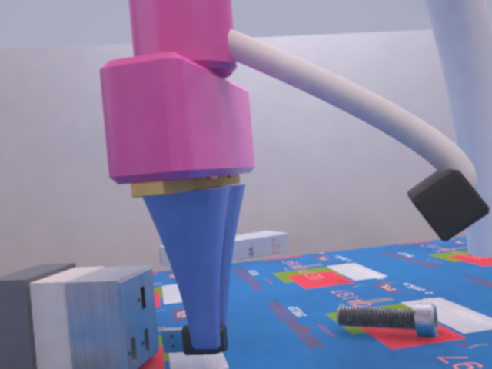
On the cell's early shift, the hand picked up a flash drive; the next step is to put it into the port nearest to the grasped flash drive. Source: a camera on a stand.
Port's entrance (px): [146, 340]
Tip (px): [163, 340]
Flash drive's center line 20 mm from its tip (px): [199, 339]
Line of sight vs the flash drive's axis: 69°
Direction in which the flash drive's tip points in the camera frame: [-0.97, 0.10, 0.22]
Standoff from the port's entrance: 10.6 mm
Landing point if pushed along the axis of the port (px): [145, 340]
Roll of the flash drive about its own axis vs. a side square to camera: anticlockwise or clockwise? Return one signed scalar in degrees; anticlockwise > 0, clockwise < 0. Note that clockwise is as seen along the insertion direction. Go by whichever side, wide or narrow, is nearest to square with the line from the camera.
17
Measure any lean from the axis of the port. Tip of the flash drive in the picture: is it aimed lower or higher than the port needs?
lower
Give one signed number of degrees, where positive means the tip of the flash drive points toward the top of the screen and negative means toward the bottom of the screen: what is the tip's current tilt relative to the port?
-2
